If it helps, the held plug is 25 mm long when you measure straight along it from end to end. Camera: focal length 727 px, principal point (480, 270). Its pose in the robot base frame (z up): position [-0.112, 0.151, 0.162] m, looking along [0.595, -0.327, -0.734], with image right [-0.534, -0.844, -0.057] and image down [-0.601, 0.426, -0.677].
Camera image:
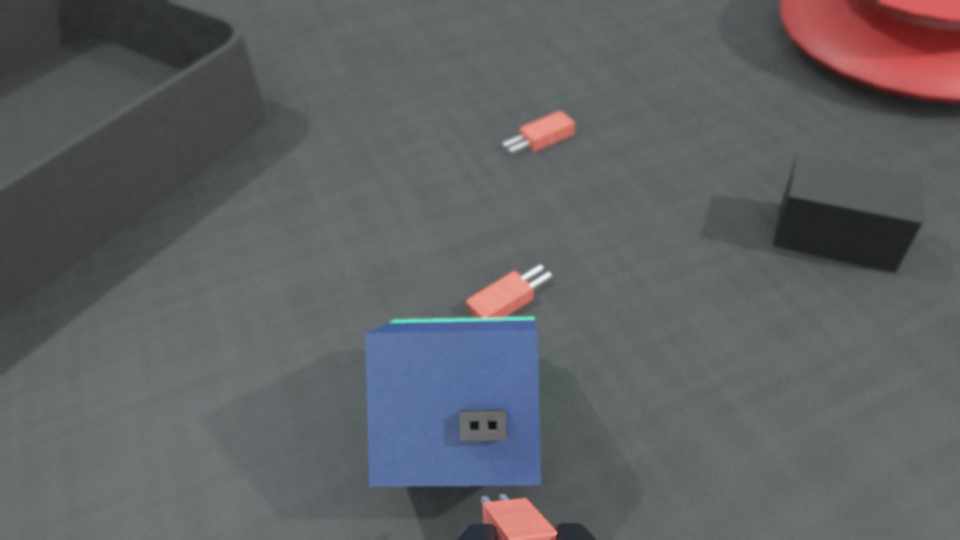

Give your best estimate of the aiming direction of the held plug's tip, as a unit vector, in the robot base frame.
[0.72, -0.13, -0.68]

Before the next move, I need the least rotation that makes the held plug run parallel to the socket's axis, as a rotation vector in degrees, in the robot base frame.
[-10, 8, -12]

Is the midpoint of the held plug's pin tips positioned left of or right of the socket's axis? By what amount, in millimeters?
4.1 mm right

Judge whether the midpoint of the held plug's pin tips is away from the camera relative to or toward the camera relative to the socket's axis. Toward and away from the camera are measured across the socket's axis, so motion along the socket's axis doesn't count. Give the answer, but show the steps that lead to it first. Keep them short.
Tip at (493, 498), socket at (482, 426)
Gap along the axis ≈ 2.3 mm
Pushed straight in, it lands at (493, 494)
Its miss has a component of 65.6 px away from the camera
Scale that way ≈ 5.15 px/mm
Offset = 65.6 / 5.15 = 12.7 mm
So: Away

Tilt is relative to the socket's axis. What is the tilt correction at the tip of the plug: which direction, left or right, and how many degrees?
Right, 17°

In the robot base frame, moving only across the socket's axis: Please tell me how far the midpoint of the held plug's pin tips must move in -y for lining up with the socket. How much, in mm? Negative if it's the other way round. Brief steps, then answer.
Move right ≈ -4.1 mm, along [-0.65, -0.75, -0.12]
Move away from the camera ≈ -12.7 mm, along [-0.50, 0.55, -0.67]
y: -4.1 × -0.75 + -12.7 × 0.55 = -3.9 mm
So: 3.9

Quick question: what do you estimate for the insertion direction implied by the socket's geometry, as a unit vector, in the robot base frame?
[0.57, -0.38, -0.73]
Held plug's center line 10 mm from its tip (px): (507, 516)
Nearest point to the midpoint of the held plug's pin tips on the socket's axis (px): (482, 428)
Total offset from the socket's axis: 13.4 mm
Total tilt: 17°
